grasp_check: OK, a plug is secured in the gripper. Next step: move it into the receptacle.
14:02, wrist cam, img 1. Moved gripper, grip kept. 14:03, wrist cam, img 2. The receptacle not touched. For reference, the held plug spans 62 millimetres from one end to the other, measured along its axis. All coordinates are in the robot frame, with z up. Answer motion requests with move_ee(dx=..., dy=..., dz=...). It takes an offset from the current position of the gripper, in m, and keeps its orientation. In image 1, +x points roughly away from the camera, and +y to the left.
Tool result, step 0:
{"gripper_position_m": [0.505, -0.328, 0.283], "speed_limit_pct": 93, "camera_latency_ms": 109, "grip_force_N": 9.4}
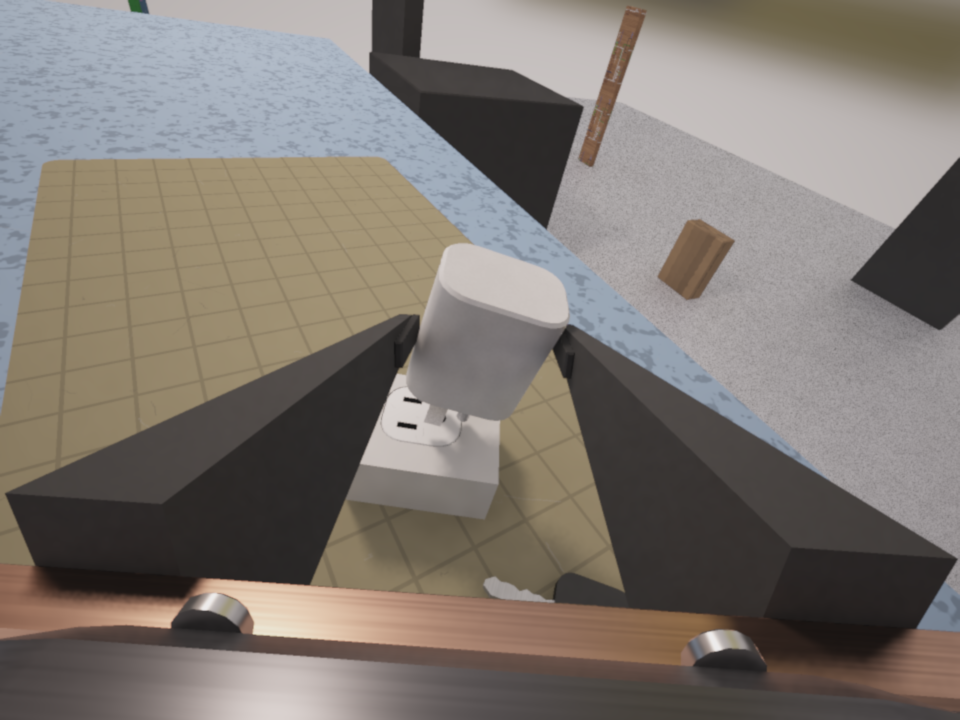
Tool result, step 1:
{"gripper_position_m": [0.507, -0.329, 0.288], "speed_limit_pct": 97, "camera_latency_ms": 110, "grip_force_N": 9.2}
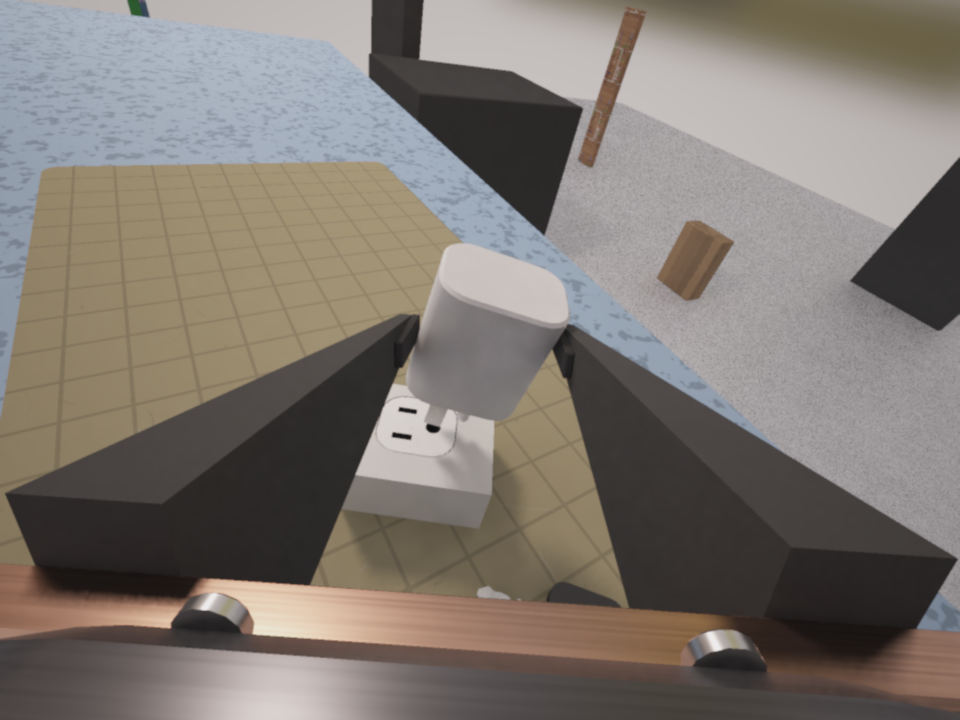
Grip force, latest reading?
9.2 N

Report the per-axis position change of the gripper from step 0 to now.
[0.002, -0.001, 0.005]

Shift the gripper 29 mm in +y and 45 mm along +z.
move_ee(dx=0.000, dy=0.029, dz=0.045)
